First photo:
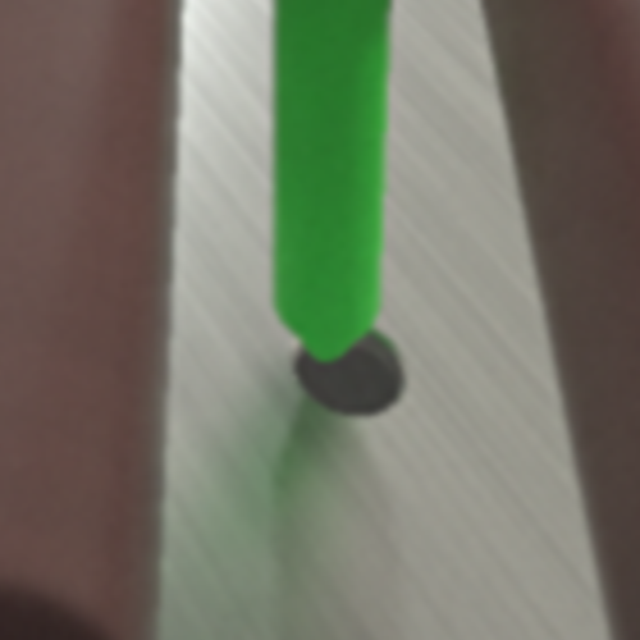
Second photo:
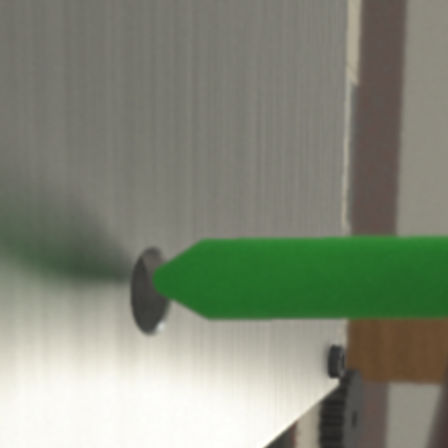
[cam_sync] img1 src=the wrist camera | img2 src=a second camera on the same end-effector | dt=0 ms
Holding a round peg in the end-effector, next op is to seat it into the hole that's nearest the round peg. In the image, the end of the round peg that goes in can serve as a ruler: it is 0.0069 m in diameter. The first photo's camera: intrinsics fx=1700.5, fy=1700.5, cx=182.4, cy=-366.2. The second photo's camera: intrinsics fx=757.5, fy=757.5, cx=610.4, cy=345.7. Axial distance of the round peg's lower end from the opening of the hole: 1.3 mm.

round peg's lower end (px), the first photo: [325, 346]
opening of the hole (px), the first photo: [349, 366]
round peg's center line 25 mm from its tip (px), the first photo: [331, 36]
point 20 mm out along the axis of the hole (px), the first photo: [406, 131]
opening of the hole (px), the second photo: [152, 291]
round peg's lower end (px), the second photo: [160, 280]
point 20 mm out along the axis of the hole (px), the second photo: [392, 306]
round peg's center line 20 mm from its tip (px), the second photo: [399, 277]
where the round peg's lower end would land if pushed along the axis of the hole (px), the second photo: [144, 279]
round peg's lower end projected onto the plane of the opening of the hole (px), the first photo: [322, 360]
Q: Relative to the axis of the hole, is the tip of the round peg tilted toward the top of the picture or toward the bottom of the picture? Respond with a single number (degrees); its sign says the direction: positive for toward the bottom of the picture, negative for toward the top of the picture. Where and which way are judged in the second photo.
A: +4
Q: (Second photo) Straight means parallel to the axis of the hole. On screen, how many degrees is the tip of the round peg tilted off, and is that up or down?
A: 4°, down
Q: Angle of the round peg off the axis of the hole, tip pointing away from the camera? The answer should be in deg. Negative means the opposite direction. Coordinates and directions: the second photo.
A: +7
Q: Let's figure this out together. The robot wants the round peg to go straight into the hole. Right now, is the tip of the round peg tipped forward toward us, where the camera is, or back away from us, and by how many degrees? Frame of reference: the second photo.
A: Back away from us, 7 degrees.
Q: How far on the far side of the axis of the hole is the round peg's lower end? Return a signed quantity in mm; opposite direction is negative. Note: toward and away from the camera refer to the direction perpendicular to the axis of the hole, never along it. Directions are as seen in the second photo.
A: -1.5
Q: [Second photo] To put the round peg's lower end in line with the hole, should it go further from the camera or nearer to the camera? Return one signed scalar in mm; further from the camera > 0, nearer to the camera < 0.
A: +1.5
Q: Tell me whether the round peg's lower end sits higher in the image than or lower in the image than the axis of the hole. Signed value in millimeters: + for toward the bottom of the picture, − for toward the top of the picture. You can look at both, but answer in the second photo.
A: -1.0
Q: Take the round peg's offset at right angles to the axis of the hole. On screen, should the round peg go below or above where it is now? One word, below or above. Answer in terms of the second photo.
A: below
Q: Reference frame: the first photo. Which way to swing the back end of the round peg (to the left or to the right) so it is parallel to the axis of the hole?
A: right
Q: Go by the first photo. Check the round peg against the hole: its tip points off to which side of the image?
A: Right
